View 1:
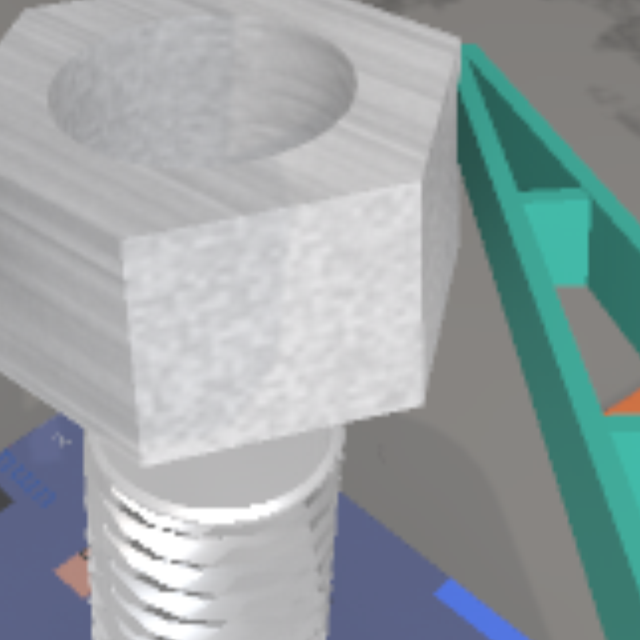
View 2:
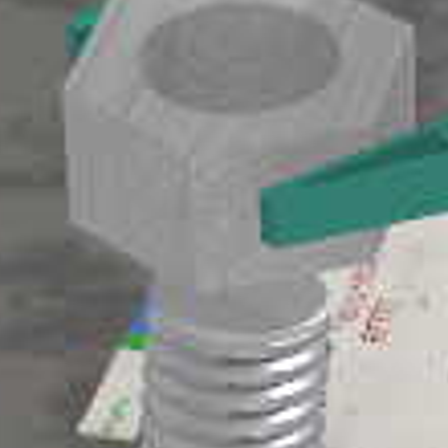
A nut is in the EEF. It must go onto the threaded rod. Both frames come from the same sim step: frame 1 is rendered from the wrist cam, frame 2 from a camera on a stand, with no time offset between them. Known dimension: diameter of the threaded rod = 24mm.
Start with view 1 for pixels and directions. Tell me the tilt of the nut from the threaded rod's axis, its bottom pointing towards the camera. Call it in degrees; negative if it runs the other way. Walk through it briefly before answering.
Bottom at (215, 295)
20 mm back along its center line: (201, 89)
If it were straight, that would be at (219, 107)
The difference has a component of 19.8 px farther from the camera
At about 7.59 px/mm, that's 19.8 / 7.59 = 2.6 mm
Its tail end leans asin(2.6 / 20) = 7° that way, so its bottom points closer to the camera
=> 7
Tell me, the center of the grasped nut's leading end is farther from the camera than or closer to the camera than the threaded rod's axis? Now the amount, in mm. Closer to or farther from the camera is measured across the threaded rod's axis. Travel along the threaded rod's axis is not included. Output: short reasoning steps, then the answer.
View 1: bottom at (215, 295), threaded rod at (213, 413)
View 2: bottom at (243, 193), threaded rod at (240, 290)
Let g be the gap along the axis, d the offset away from view 1's camera, and s the offset to the right in view 1
s ≈ 0.0 mm
In view 1 it looks 9.7 mm out along the axis: 0.68 g + 0.73 d = 9.7
In view 2 it looks 12.1 mm out along the axis: 0.88 g - 0.24 d + 0.42 s = 12.1
Solving: g = 13.9 mm, d = 0.4 mm
=> Farther, 0.4 mm
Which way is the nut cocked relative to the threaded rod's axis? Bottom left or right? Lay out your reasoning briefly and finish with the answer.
Bottom at (215, 295)
20 mm back along its center line: (201, 89)
If it were straight, that would be at (219, 107)
The difference has a component of 18.5 px left
At about 12.53 px/mm, that's 18.5 / 12.53 = 1.5 mm
Its tail end leans asin(1.5 / 20) = 4° that way, so its bottom points right
=> Right
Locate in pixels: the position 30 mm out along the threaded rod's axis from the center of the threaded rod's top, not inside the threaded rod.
(218, 149)
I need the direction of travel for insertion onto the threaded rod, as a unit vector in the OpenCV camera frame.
[0.02, 0.84, 0.55]
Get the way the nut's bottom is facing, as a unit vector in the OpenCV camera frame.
[0.08, 0.90, 0.43]
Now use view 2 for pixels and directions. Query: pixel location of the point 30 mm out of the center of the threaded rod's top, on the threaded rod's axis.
(252, 77)
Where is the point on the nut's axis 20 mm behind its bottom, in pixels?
(239, 59)
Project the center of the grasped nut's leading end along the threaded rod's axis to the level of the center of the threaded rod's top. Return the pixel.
(237, 291)
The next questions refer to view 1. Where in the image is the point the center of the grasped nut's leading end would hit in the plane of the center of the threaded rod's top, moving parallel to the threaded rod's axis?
(213, 410)
